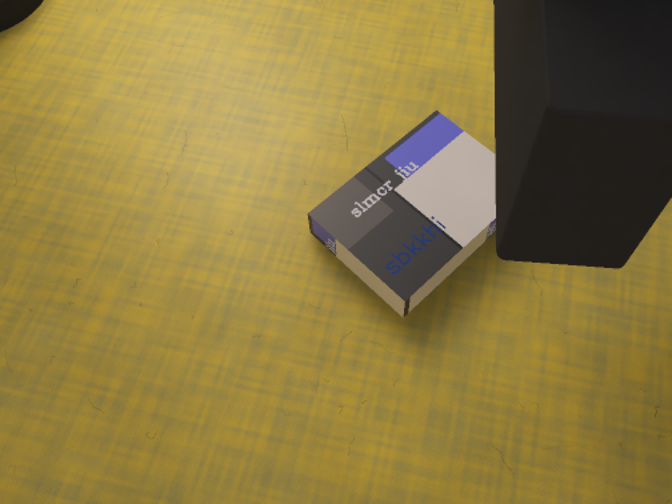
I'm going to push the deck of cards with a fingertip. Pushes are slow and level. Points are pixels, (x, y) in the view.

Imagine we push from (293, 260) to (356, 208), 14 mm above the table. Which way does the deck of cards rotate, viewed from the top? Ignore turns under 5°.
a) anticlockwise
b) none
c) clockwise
c
